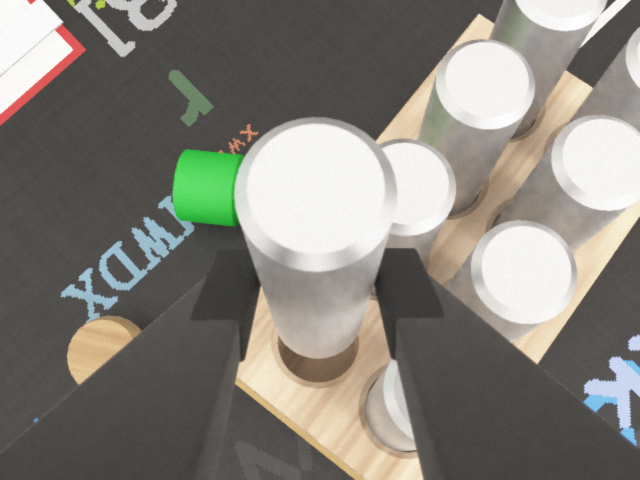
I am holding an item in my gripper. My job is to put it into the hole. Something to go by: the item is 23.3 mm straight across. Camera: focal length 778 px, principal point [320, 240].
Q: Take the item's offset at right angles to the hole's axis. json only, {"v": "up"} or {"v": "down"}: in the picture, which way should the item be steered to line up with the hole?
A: {"v": "down"}
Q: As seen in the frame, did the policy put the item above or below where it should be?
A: Above
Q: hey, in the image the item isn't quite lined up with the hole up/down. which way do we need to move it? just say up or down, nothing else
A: down
